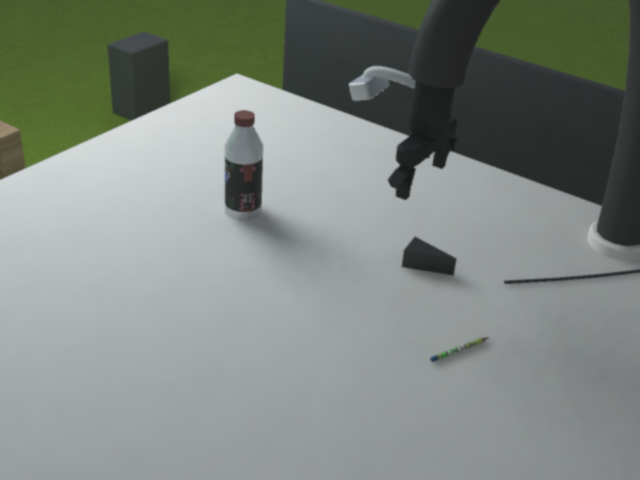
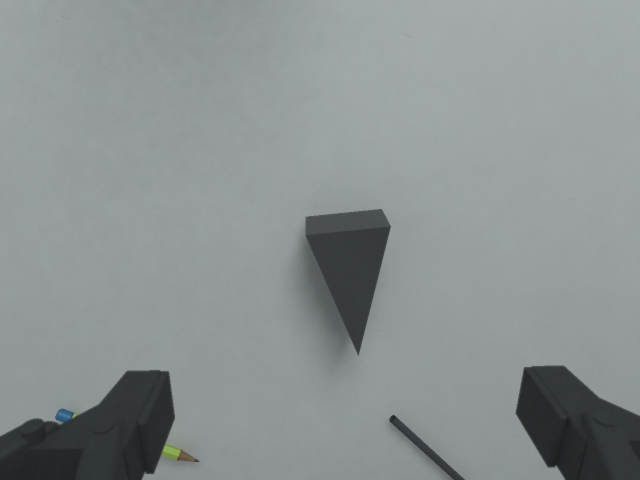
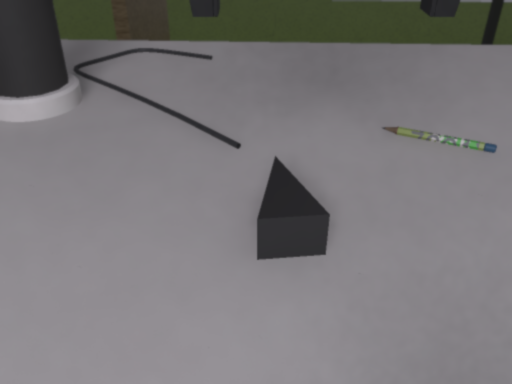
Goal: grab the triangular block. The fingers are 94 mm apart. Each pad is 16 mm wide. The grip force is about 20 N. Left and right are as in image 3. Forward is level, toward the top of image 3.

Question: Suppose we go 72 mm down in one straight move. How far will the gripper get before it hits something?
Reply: All the way
